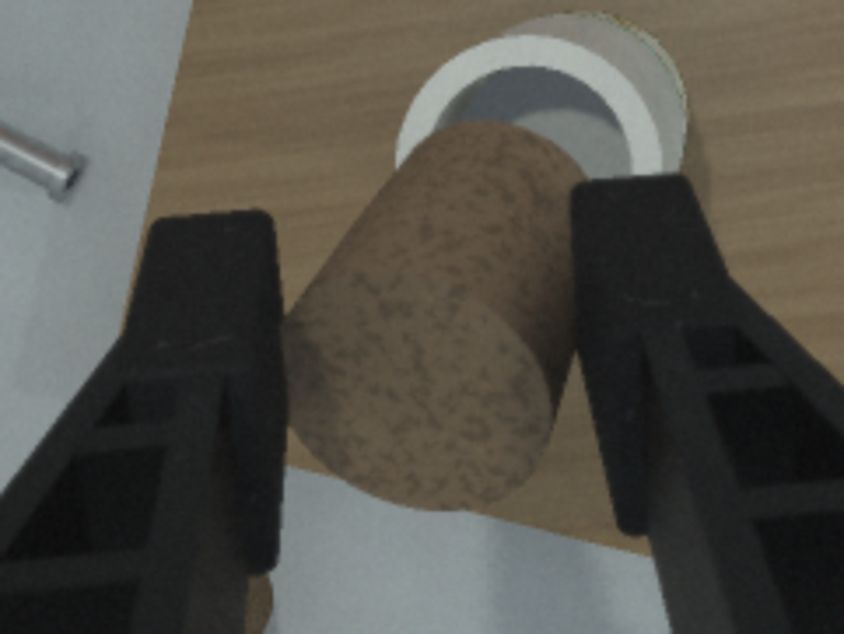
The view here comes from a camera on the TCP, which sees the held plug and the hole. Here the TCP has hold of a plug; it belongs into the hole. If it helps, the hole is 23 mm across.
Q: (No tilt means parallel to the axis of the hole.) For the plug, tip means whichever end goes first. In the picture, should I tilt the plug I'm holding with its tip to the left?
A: Yes
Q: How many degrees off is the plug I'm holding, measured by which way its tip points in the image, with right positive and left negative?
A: 9°
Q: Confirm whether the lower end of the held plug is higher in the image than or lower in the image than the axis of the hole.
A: Lower
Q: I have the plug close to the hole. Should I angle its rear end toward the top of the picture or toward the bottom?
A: Top
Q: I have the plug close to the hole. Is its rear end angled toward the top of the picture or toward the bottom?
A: Bottom
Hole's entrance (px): (527, 169)
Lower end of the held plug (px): (498, 215)
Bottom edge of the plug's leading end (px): (511, 305)
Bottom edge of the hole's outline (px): (527, 274)
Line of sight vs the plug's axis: 36°
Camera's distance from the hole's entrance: 20.0 cm
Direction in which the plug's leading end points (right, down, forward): [0.25, -0.41, 0.88]
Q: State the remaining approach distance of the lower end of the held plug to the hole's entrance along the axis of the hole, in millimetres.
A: Hard to tell when looking along the axis: about 25 to 46 mm. A side view would help.
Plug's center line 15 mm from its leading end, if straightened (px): (478, 235)
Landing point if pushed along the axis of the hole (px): (528, 182)
